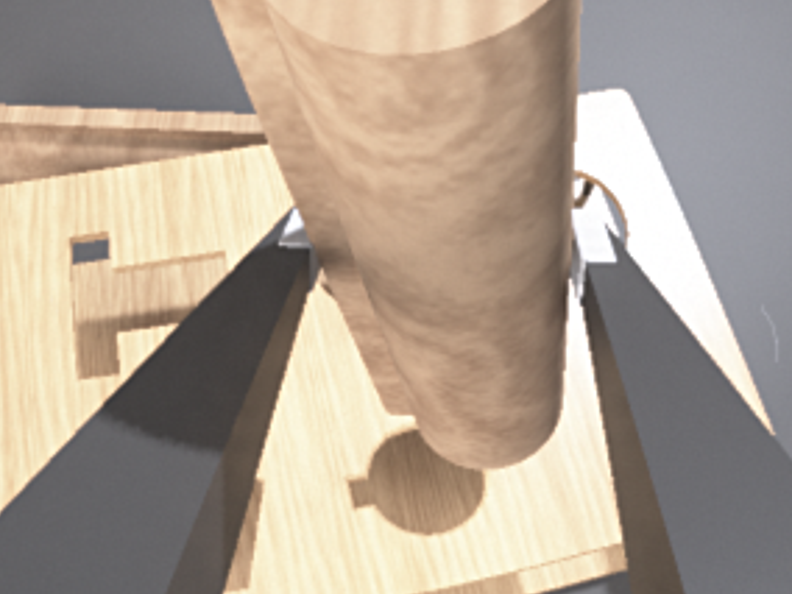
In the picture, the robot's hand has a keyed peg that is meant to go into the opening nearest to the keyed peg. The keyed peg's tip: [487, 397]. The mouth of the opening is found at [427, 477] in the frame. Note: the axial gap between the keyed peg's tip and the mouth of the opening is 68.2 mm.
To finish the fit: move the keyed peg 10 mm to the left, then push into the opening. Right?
Not yet. Swing the keyed peg's top 8.4 deg to the right and 4.0 deg further from the camera, pivoting on its bottom. Turn it 16.7 deg anticlockwise, as seen from its top. Then make that move, and push it straight in.
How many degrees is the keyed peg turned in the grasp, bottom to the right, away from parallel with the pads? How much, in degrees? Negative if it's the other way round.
6.3
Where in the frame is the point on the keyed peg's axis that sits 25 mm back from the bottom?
[481, 354]
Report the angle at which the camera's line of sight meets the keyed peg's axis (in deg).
19.4
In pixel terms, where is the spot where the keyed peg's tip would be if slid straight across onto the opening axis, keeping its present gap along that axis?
[443, 387]
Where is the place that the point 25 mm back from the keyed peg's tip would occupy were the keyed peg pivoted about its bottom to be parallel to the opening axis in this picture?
[501, 350]
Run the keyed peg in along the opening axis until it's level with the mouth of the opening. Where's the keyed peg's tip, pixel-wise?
[460, 485]
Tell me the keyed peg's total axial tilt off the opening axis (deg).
9.3
